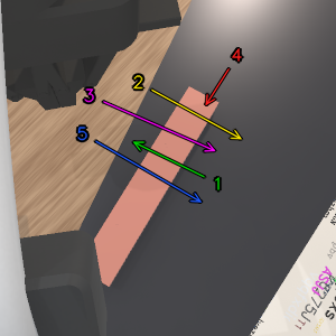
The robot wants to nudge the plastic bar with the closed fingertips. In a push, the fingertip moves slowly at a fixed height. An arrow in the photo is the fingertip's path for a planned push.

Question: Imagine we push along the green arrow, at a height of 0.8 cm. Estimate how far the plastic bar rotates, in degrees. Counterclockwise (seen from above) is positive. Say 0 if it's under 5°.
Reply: 38
